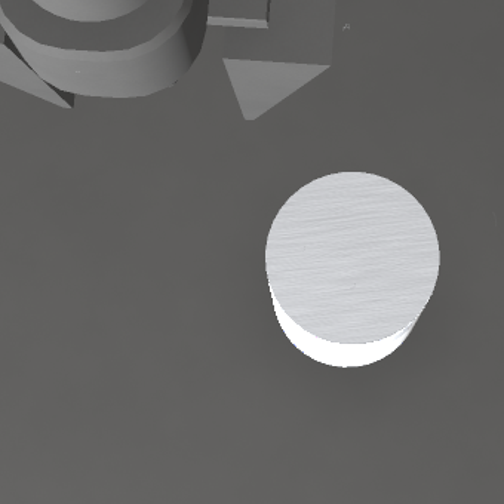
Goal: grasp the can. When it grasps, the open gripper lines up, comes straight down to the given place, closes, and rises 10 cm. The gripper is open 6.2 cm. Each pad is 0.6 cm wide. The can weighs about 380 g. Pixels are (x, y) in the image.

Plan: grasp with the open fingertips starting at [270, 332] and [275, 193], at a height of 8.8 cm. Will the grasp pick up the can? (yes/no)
no
